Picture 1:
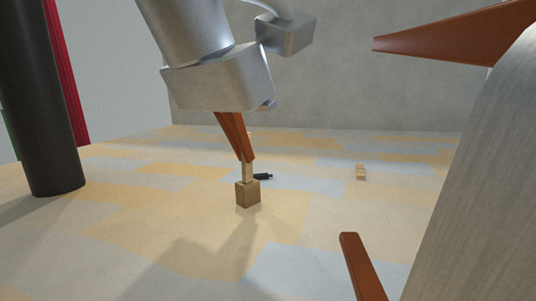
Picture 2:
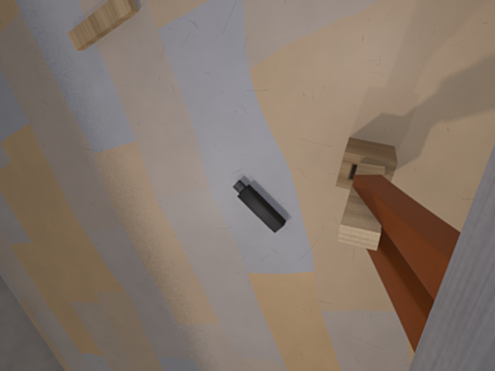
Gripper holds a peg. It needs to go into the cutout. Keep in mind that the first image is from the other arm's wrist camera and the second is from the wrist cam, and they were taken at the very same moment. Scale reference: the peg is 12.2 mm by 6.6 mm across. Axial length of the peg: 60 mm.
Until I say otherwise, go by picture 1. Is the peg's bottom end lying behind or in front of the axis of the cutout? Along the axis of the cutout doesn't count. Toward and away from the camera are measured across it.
in front
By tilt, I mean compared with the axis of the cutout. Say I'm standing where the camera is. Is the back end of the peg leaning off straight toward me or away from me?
Away
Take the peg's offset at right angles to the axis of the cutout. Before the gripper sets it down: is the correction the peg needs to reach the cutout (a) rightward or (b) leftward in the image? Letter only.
b
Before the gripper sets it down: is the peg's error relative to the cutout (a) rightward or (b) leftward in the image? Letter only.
a
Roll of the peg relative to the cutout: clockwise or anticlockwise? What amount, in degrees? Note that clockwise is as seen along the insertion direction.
5.7° anticlockwise
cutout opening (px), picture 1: [247, 181]
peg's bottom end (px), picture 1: [247, 181]
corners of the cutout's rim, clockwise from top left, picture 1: [240, 182], [249, 179], [253, 180], [244, 184]
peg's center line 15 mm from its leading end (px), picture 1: [247, 169]
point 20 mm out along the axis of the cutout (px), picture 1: [246, 166]
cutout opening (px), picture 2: [364, 175]
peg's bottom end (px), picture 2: [370, 170]
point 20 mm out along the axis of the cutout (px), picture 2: [363, 191]
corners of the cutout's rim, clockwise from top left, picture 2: [352, 164], [382, 171], [376, 186], [348, 179]
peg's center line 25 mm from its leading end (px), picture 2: [366, 192]
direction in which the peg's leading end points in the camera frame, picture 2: [0.41, -0.40, 0.82]
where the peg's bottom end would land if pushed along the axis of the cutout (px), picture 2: [370, 169]
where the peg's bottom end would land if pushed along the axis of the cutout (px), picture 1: [248, 182]
